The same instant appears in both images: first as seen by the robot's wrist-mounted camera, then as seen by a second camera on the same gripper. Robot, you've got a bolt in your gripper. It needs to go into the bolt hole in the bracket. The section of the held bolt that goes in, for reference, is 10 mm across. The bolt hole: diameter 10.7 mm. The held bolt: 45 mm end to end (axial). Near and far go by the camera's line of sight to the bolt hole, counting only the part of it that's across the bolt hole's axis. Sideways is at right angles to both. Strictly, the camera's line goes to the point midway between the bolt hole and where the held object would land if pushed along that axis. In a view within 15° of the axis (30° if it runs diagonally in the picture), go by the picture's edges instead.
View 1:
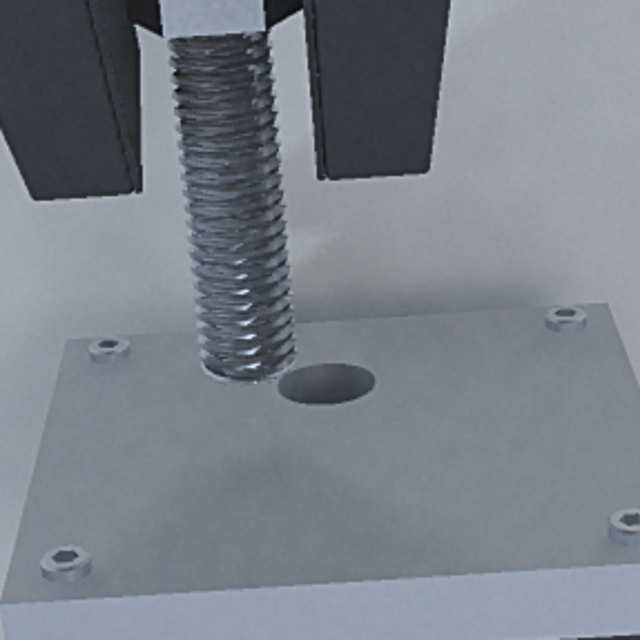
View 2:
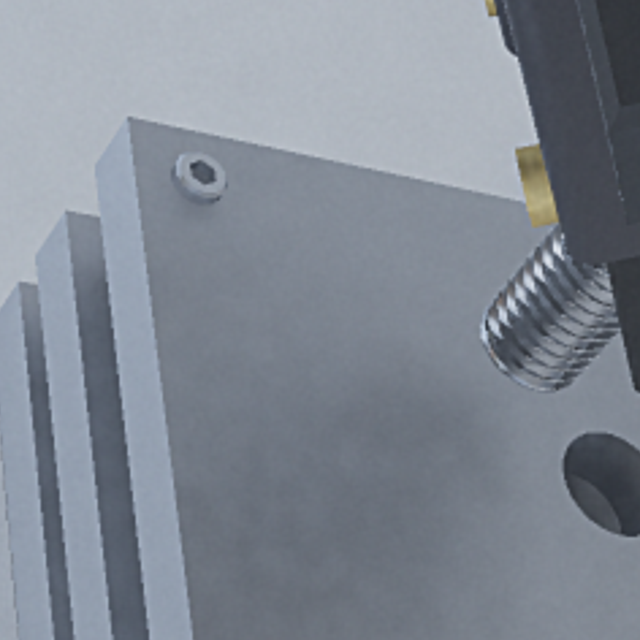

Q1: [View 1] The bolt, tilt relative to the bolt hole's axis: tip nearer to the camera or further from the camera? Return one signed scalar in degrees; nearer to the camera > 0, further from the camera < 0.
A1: -2

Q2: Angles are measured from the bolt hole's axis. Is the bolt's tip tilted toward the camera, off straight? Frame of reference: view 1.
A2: No.

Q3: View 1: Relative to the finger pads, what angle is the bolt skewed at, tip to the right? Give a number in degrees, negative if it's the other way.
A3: 0

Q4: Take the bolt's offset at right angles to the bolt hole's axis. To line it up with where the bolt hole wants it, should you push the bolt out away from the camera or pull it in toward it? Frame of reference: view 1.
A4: Push out

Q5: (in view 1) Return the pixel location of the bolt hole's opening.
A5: (326, 383)

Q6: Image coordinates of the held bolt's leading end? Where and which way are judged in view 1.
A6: (249, 365)

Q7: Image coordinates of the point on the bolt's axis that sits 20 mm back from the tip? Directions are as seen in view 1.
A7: (232, 178)

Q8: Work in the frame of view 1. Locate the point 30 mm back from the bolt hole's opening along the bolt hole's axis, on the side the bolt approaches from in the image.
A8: (307, 114)

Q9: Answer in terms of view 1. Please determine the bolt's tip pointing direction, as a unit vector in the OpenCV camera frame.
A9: [0.07, 0.88, 0.48]

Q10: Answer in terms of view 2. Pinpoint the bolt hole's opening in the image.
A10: (614, 483)

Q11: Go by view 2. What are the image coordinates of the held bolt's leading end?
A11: (529, 345)

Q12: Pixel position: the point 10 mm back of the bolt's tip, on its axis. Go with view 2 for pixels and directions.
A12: (585, 281)

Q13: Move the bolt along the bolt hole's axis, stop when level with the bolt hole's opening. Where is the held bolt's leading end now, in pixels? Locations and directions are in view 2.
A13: (482, 394)

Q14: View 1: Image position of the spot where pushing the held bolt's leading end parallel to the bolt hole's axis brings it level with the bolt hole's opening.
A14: (256, 438)
